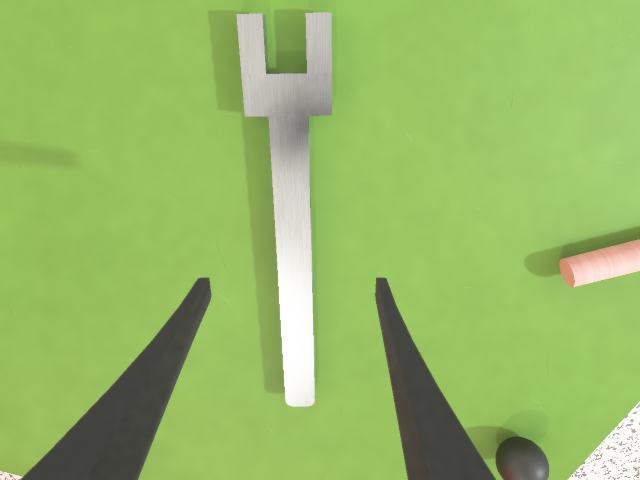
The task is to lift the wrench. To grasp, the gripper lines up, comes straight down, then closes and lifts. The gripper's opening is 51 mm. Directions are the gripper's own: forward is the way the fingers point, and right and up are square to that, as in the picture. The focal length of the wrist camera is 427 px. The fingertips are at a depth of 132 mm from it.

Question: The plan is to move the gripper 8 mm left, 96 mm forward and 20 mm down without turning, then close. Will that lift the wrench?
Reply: Yes
